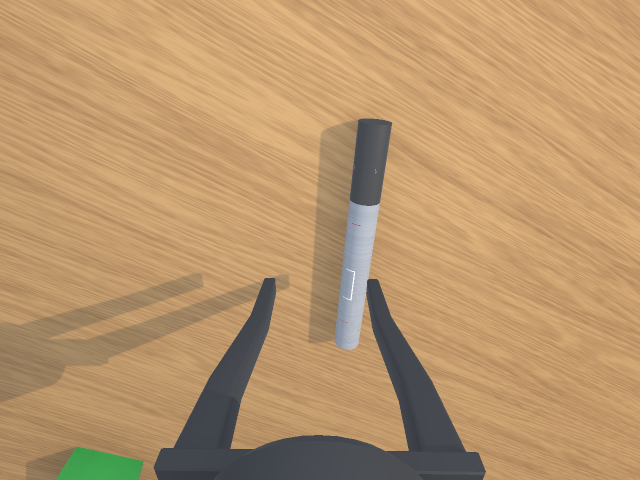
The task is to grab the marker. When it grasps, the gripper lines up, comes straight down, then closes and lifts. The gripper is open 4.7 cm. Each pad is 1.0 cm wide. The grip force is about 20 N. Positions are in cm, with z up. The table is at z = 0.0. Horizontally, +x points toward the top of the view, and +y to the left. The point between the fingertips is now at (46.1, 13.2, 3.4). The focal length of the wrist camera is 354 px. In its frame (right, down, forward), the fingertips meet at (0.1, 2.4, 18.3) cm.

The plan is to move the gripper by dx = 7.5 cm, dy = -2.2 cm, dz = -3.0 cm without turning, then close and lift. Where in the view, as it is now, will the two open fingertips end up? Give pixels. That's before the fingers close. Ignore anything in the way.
(319, 126) and (414, 127)

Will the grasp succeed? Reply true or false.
true
